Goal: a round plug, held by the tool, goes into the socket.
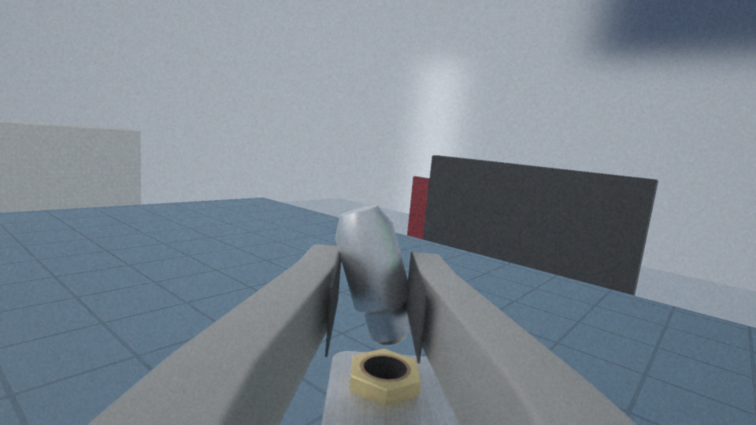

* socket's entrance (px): (385,367)
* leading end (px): (392,337)
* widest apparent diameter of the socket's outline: 44 px
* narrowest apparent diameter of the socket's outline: 23 px
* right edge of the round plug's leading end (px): (407,334)
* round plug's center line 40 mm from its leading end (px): (363,226)
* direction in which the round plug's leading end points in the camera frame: [0.25, 0.96, 0.11]
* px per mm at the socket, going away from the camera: 1.5
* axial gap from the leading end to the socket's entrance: 11.2 mm
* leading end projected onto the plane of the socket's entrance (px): (389,367)
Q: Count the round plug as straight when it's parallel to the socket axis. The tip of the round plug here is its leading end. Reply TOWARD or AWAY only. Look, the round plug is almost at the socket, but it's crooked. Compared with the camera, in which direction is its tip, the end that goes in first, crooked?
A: TOWARD
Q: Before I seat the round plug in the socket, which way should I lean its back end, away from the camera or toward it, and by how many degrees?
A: Toward the camera, by 2 degrees.
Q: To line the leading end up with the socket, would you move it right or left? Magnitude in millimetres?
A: left, 1.6 mm
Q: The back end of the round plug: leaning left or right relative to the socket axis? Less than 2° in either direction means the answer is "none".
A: left
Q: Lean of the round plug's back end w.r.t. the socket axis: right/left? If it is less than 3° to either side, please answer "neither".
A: left
